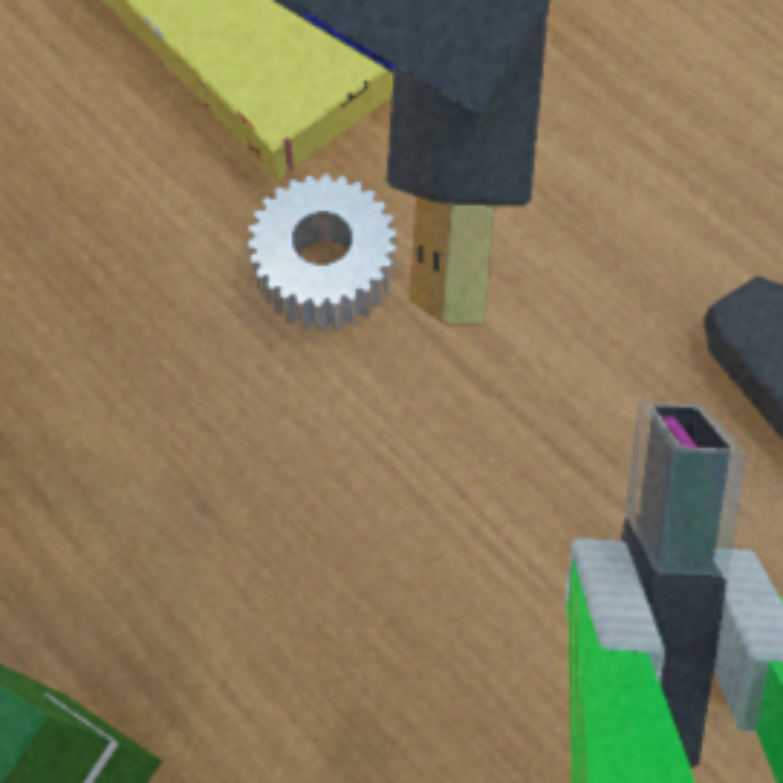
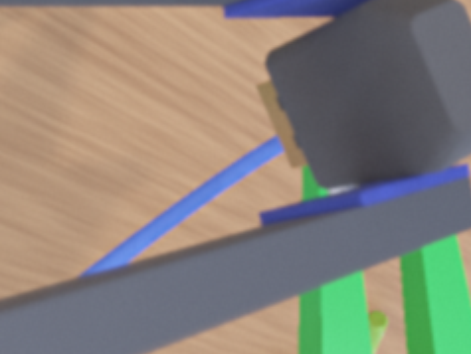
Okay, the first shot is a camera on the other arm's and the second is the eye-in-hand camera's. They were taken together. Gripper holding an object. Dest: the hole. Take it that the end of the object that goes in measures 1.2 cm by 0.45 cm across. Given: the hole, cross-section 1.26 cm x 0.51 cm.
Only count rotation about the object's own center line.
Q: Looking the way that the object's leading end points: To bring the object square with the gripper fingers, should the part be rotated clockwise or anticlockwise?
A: Clockwise
